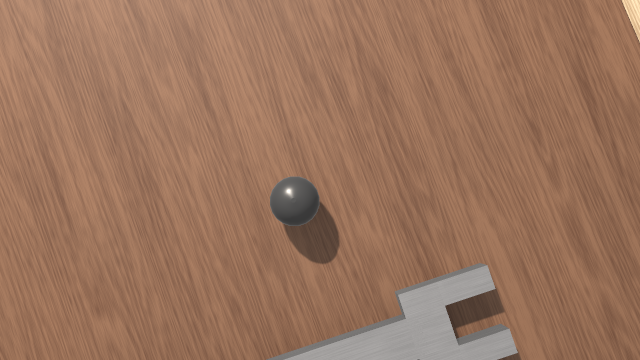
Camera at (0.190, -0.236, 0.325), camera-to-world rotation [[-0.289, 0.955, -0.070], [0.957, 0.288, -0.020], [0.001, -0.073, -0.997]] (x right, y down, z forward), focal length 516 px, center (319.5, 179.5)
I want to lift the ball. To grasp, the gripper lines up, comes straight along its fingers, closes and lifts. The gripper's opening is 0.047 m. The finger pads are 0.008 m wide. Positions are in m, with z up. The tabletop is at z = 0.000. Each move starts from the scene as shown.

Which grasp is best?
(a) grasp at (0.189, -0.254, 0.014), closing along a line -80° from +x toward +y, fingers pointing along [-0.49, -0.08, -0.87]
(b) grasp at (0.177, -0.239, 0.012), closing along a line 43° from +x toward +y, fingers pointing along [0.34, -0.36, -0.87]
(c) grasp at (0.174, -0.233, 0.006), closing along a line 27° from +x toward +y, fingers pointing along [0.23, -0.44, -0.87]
(a)

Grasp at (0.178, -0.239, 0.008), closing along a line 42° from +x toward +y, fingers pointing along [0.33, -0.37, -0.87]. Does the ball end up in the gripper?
No

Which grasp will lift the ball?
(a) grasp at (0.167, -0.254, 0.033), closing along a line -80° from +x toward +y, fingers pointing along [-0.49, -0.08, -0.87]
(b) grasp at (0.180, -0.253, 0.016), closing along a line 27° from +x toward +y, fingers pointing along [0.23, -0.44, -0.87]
(b)

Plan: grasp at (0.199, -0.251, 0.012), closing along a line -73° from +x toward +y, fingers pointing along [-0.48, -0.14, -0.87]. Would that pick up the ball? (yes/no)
no
